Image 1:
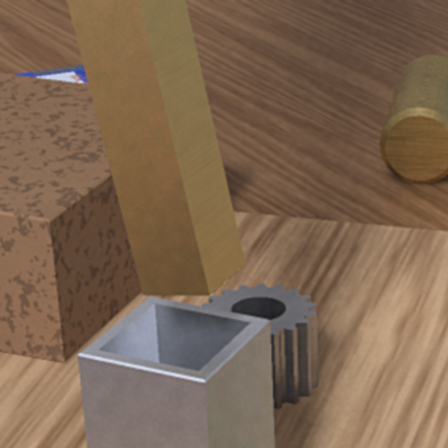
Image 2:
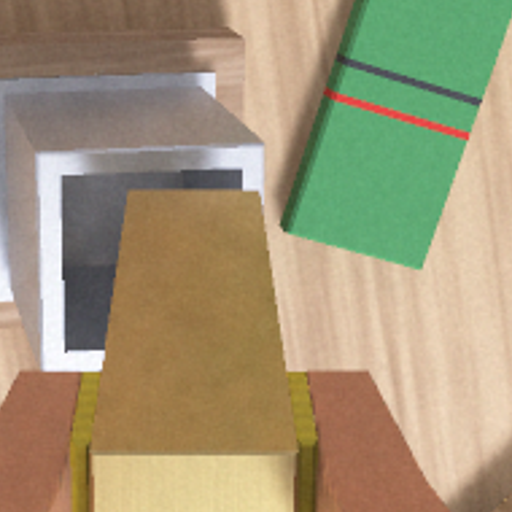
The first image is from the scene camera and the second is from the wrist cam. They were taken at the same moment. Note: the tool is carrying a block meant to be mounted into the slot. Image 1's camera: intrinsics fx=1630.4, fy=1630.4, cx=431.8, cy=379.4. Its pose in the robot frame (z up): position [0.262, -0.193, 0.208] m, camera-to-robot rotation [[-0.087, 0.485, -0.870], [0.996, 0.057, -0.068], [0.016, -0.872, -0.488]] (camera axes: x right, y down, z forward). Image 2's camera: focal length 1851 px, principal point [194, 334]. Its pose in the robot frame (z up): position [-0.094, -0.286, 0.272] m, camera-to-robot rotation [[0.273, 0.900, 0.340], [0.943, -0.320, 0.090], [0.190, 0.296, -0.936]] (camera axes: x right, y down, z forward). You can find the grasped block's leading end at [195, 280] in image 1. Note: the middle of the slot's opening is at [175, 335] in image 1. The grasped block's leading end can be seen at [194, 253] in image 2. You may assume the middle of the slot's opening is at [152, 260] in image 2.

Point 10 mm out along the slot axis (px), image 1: [172, 291]
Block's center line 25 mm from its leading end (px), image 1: [166, 162]
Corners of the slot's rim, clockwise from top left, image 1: [98, 349], [154, 303], [250, 322], [198, 371]

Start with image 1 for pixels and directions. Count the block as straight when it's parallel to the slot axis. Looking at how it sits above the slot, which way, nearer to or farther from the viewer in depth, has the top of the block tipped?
Away from the viewer

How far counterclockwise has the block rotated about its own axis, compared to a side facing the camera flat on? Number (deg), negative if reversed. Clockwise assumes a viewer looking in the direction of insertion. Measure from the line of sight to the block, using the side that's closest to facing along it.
-34
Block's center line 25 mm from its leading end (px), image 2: [194, 315]
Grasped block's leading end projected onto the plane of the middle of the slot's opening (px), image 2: [176, 229]

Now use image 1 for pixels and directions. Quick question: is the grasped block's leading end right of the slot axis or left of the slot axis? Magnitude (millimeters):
4.5 mm right

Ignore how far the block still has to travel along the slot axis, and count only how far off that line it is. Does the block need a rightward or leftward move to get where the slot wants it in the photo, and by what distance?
Leftward, 4.5 mm

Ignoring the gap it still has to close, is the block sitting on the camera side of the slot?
No
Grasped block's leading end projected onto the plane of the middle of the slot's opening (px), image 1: [198, 330]
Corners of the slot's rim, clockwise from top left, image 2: [60, 175], [242, 167], [240, 341], [64, 352]
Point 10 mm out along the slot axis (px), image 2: [166, 282]

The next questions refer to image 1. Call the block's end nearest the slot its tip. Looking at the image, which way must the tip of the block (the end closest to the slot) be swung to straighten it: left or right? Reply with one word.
left
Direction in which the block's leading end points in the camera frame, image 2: [0.00, -0.30, 0.95]

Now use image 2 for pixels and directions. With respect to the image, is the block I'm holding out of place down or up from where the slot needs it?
up

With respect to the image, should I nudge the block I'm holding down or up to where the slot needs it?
down
